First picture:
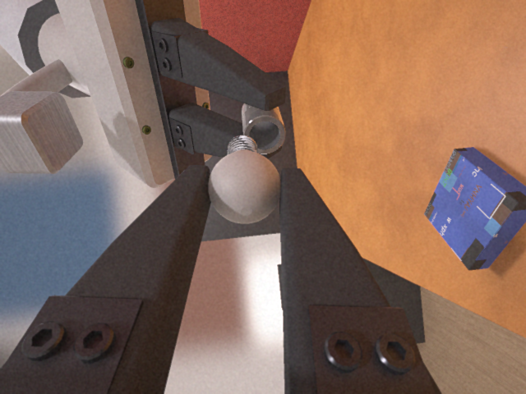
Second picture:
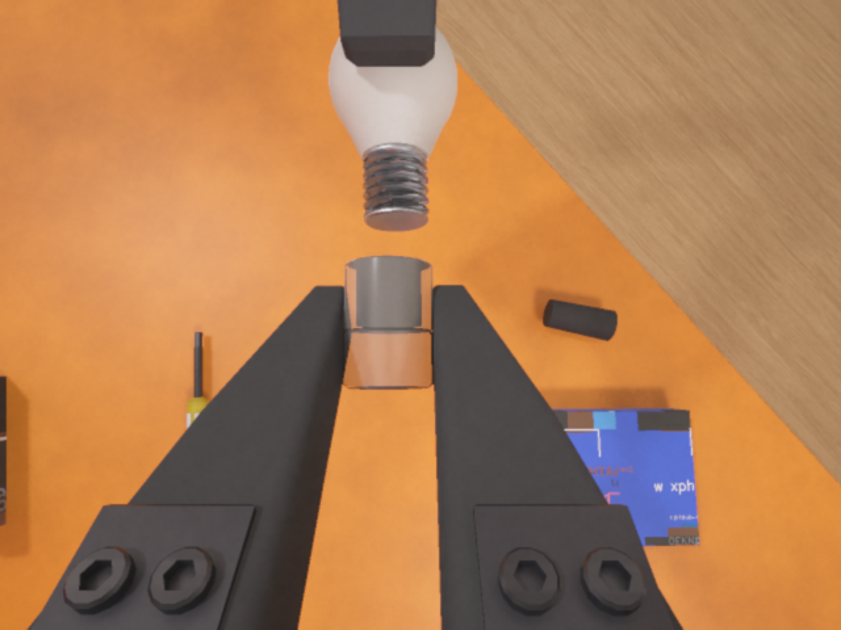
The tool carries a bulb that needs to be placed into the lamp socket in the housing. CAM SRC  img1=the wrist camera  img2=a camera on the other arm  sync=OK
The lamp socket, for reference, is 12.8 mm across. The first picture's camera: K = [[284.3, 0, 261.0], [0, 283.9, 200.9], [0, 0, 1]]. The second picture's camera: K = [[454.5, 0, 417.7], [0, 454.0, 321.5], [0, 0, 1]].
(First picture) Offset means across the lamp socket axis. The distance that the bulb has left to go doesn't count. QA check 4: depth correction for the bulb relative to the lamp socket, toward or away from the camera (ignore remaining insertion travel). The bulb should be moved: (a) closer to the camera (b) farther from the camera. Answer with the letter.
a
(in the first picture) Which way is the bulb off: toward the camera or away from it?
Away from the camera, 1.0 mm.
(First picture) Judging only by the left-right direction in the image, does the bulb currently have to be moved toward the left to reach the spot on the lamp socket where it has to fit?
No
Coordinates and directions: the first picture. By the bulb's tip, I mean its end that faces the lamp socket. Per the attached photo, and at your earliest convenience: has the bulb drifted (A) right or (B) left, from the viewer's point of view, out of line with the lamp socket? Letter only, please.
B
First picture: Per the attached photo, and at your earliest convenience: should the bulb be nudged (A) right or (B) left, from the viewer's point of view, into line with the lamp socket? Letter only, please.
A
